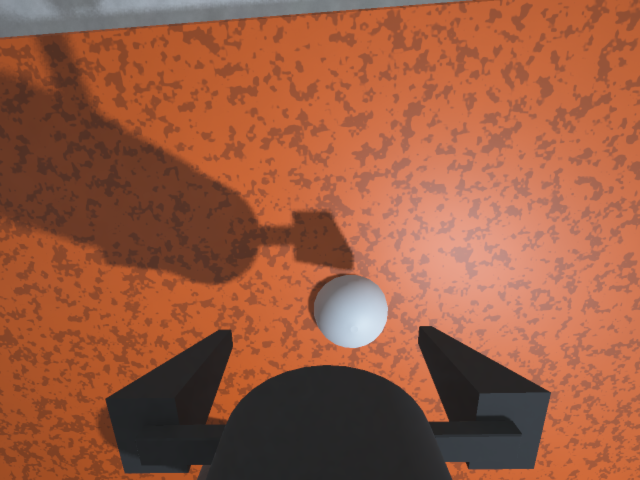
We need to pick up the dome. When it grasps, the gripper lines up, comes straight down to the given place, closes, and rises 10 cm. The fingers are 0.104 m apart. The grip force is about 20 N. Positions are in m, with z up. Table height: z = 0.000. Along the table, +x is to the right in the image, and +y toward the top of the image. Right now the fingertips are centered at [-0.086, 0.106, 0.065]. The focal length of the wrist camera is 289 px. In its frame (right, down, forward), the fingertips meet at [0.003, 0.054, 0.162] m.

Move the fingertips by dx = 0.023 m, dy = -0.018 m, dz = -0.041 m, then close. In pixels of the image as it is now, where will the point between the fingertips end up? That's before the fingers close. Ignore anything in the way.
[356, 324]

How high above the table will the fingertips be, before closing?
0.023 m

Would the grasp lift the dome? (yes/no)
no

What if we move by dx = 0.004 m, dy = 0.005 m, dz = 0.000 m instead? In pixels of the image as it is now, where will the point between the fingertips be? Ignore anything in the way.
[333, 327]

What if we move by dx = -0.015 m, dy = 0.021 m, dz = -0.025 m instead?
[301, 283]
